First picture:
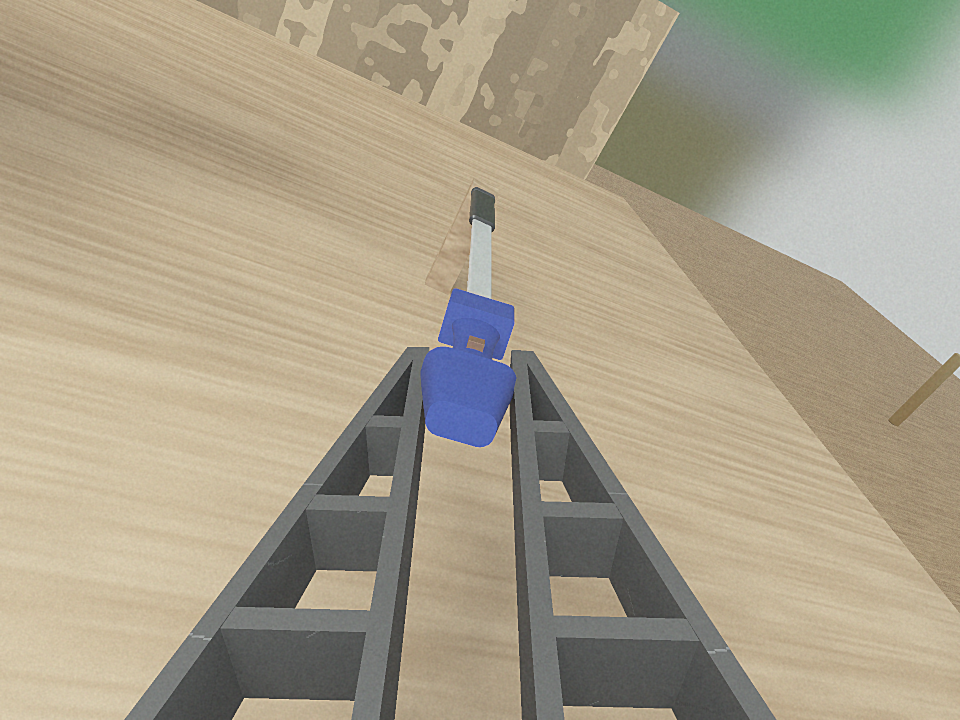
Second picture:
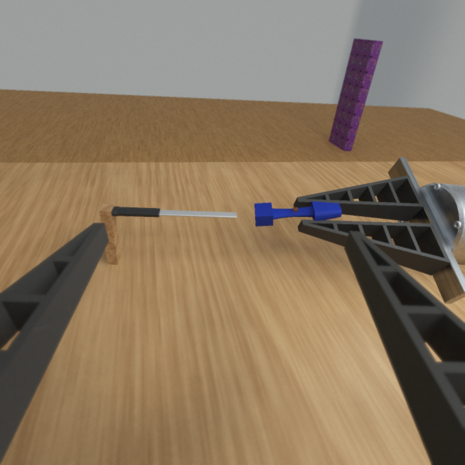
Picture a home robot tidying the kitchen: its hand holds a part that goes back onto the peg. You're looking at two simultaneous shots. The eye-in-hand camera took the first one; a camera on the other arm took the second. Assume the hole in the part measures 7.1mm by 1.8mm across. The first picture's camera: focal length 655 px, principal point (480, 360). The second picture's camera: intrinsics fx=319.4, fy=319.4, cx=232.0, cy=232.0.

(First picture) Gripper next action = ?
Tilt the part's rear end 11.2° further from the camera, pivoting on its leading end. Twist it 9.3° clockwise, as seen from its rear end. Shift the part 1.3 mm further from the camera. Then push it straight on.

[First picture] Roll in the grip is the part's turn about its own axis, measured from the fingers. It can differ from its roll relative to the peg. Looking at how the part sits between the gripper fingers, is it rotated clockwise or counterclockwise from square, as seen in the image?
Clockwise

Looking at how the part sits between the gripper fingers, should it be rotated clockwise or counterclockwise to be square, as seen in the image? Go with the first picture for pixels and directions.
Counterclockwise
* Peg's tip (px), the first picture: (479, 296)
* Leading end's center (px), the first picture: (478, 315)
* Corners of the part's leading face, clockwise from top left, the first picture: (453, 287), (515, 305), (502, 343), (442, 325)
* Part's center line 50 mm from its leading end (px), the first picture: (464, 401)
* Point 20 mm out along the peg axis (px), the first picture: (477, 335)
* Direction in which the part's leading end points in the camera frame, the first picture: [0.04, -0.34, 0.94]
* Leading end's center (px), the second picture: (255, 214)
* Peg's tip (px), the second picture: (236, 215)
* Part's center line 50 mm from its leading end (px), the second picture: (327, 210)
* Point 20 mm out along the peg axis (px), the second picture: (264, 216)
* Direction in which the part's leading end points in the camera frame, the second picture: [-1.00, 0.05, 0.07]
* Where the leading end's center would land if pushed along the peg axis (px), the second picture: (236, 214)
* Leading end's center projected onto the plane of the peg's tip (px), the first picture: (479, 291)

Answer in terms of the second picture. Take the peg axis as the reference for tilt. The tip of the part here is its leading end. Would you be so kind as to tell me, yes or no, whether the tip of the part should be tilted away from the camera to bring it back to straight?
No
